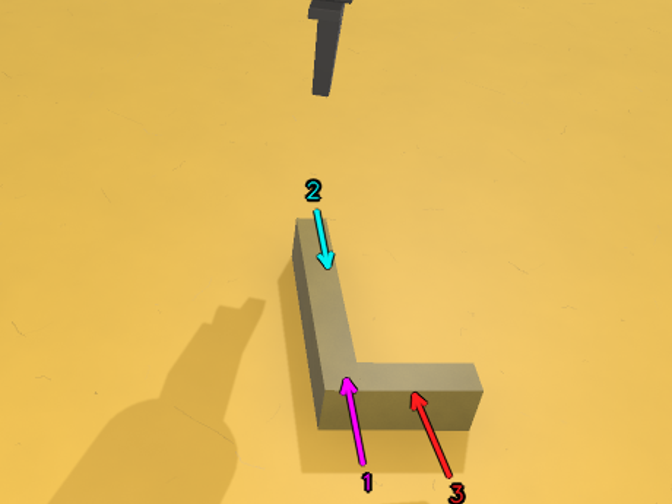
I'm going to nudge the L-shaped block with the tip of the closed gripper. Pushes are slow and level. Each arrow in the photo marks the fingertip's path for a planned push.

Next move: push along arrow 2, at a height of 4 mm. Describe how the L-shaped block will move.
It slides along with almost no turn.

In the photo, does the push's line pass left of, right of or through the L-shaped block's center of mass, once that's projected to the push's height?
Through it

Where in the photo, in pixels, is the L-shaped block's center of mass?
[347, 337]

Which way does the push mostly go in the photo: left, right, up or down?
down

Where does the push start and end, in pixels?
From [316, 211] to [327, 266]
